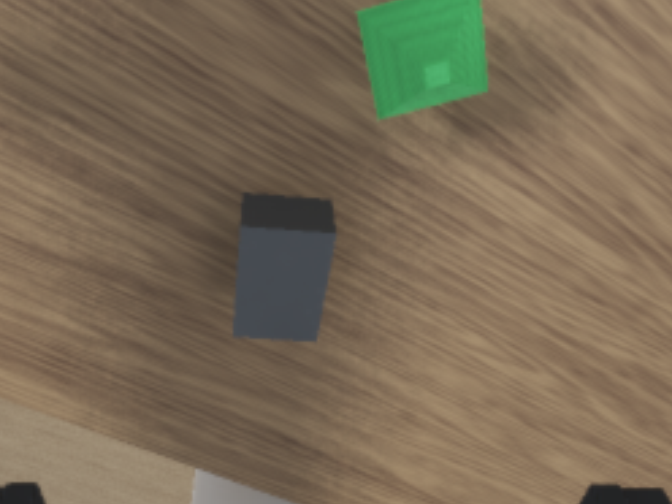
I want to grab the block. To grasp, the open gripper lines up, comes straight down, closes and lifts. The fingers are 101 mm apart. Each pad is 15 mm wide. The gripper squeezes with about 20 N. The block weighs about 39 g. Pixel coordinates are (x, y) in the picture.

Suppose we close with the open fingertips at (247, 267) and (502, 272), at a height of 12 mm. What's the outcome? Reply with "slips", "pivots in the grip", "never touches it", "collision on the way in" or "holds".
collision on the way in
